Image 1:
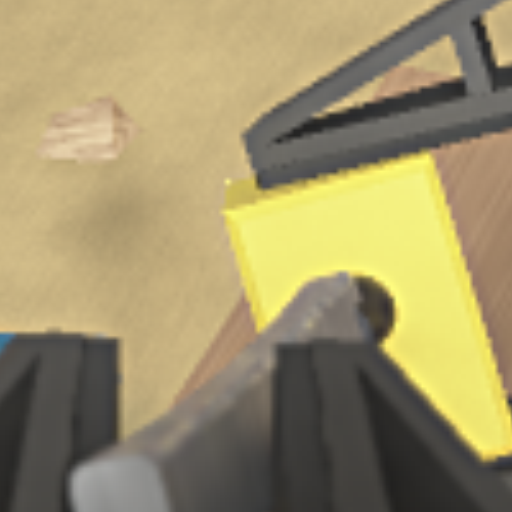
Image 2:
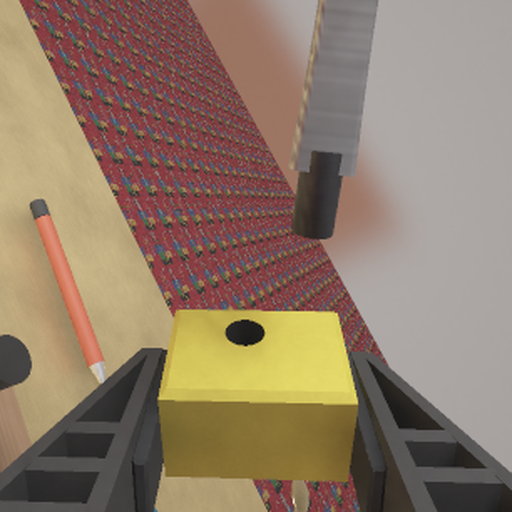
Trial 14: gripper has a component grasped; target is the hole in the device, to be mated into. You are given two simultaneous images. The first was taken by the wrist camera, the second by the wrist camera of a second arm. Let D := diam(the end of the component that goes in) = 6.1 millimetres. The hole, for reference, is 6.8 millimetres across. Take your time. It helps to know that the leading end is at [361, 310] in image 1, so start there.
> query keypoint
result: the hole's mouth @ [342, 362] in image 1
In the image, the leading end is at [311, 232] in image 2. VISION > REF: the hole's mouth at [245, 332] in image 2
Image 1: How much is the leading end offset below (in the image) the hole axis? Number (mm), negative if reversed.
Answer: -10.3
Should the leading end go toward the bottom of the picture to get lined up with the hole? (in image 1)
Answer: Yes
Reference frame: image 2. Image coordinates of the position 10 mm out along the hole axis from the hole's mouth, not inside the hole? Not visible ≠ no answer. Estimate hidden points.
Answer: [245, 283]
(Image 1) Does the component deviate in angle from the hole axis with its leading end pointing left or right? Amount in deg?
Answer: Right, 13°
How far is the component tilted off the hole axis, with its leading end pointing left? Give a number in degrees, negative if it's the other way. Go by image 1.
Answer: -13
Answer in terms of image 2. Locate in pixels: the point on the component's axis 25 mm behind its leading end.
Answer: [339, 54]
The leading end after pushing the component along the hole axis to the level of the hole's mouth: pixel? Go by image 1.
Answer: [348, 256]
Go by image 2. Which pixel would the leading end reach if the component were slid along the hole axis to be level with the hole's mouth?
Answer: [303, 347]
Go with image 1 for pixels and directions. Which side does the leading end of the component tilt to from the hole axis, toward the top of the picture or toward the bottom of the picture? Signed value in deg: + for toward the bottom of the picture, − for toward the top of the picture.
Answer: 3
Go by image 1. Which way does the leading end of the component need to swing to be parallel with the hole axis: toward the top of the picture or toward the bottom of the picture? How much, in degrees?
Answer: Up, 3°
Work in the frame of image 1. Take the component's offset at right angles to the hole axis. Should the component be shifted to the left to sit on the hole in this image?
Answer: Yes
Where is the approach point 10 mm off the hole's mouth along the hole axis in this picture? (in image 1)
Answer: [347, 392]
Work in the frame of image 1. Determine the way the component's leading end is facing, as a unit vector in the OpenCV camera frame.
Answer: [0.32, 0.08, 0.94]
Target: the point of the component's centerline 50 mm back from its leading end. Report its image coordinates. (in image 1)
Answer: [207, 475]
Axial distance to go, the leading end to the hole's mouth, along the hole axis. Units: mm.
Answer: 21.7 mm
